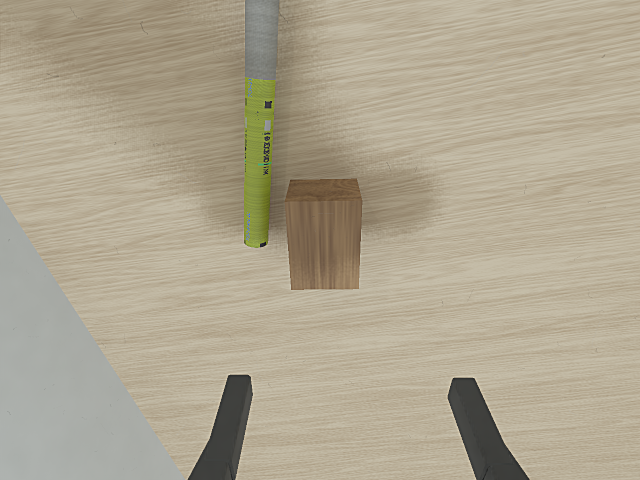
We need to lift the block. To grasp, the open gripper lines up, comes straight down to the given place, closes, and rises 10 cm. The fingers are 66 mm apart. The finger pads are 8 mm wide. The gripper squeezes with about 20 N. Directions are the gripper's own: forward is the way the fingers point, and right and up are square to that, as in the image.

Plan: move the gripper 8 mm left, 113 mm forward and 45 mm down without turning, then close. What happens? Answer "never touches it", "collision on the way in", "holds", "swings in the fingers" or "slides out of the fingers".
never touches it
